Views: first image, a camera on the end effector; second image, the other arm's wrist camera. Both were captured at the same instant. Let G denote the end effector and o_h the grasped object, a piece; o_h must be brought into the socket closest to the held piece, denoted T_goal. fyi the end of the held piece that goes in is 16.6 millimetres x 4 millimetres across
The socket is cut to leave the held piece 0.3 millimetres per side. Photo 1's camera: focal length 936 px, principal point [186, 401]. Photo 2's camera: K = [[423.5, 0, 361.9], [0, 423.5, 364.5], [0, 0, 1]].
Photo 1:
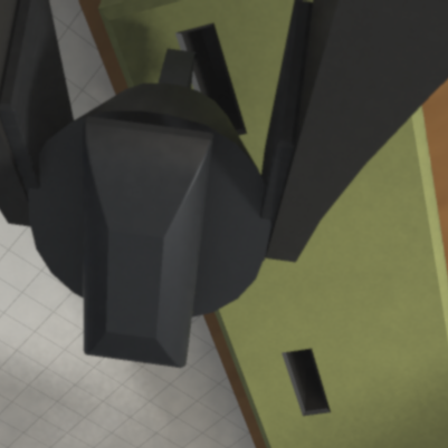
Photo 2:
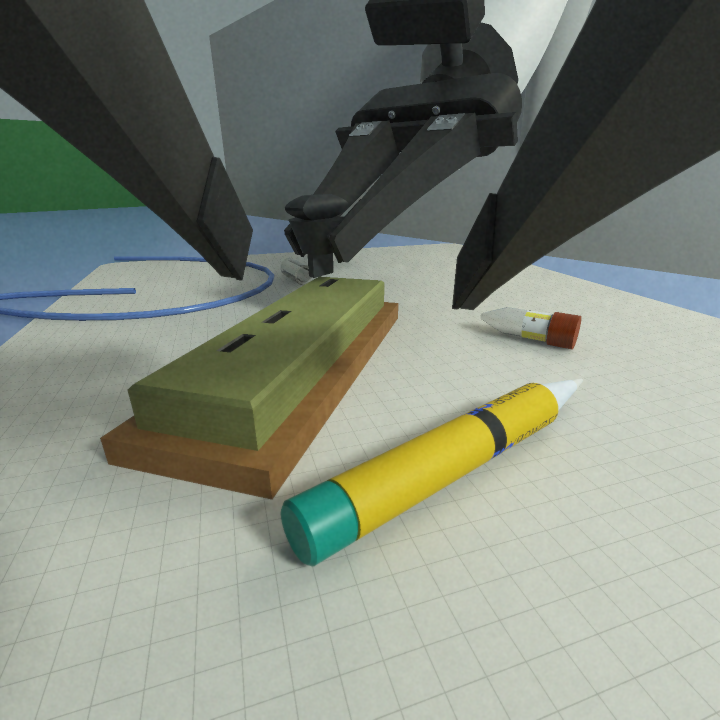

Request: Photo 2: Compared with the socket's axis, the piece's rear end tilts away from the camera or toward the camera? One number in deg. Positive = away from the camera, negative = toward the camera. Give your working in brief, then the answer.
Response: If it were straight, the piece would be seen about 78° from end-on
It's seen about 77° from end-on
Its rear end leans 78 - 77 = 1° toward the camera, so its tip points away from the camera
Final answer: -1
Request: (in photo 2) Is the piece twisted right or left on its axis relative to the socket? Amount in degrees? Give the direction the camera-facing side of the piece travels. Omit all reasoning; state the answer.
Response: 23° left
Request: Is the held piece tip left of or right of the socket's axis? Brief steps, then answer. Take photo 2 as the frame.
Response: Tip at [321, 274], socket at [329, 282]
Gap along the axis ≈ 4.0 mm
Pushed straight in, it lands at [321, 281]
Its miss has a component of 7.1 px left
Scale that way ≈ 1.71 px/mm
Offset = 7.1 / 1.71 = 4.2 mm
Final answer: left
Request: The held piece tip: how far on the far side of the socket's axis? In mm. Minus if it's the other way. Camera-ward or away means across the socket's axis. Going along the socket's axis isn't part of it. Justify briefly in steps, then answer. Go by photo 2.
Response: Photo 2: tip at [321, 274], socket at [329, 282]
Photo 1: tip at [177, 99], socket at [212, 85]
Let g be the gap along the axis, d the offset away from photo 2's camera, and s the offset to the right in photo 2
s ≈ -4.1 mm
In photo 2 it looks 4.6 mm out along the axis: 0.97 g + 0.23 d = 4.6
In photo 1 it looks -4.8 mm across the axis (right is positive): -0.74 d + 0.67 s = -4.8
Solving: g = 4.1 mm, d = 2.8 mm
Final answer: 2.8
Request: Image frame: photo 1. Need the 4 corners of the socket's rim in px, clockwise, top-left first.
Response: [180, 35], [210, 28], [242, 130], [214, 137]
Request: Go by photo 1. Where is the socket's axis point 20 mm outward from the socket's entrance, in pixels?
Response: [199, 156]
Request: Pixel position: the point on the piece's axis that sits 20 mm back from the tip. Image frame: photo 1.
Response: [159, 175]
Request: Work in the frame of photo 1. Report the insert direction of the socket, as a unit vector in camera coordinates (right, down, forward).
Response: [0.11, -0.72, 0.68]
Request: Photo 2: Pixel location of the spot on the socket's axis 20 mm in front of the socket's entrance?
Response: [327, 247]
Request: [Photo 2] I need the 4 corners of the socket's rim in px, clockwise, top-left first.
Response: [319, 285], [330, 279], [337, 279], [327, 286]
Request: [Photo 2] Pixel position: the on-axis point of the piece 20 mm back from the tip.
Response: [319, 239]
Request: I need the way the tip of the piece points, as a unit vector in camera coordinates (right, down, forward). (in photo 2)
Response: [0.01, 0.91, 0.42]
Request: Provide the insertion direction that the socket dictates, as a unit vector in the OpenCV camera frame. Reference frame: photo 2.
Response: [0.01, 0.91, 0.41]
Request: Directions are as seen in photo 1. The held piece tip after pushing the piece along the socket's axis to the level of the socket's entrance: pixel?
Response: [180, 86]
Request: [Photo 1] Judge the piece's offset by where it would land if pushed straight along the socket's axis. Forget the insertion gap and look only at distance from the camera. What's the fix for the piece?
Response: Move it toward the camera.
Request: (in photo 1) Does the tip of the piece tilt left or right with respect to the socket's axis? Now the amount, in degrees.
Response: 0°
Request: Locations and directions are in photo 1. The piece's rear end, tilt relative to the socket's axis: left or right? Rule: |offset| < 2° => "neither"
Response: neither
